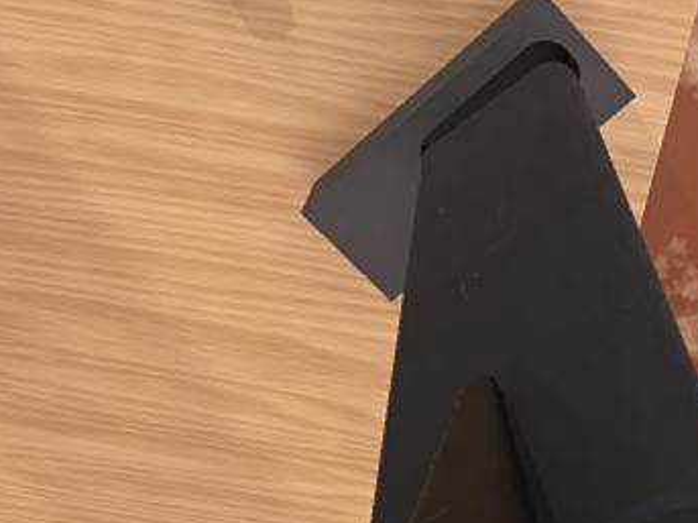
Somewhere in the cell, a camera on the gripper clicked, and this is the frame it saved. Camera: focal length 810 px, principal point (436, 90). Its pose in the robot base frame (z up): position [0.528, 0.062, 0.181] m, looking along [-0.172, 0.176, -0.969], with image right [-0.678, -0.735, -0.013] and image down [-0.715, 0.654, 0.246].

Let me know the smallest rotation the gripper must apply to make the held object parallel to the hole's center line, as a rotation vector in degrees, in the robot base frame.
[4, 2, 0]
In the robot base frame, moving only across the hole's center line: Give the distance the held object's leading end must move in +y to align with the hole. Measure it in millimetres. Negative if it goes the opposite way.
0
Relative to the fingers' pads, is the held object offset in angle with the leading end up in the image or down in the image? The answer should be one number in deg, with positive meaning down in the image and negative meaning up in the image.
-4
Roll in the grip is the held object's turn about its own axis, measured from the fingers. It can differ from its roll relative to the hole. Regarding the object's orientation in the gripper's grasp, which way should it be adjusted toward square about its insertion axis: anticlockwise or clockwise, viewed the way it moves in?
Clockwise
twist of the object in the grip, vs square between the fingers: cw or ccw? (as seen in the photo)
ccw
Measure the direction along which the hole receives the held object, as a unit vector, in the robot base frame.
[0.00, 0.00, -1.00]
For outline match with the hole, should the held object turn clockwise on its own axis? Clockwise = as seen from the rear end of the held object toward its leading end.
no
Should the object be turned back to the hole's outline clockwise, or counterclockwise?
counterclockwise
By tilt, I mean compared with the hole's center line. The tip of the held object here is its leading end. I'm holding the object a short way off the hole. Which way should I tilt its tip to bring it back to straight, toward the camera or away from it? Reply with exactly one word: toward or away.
away
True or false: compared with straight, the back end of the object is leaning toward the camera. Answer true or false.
false
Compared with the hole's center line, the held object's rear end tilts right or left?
left
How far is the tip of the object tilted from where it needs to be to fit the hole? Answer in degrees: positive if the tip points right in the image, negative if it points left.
+3°
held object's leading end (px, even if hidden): (500, 126)
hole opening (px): (499, 115)
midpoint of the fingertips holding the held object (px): (513, 451)
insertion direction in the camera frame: [0.01, -0.25, 0.97]
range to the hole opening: 21.6 cm
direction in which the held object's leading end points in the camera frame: [0.04, -0.33, 0.94]
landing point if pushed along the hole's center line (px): (498, 116)
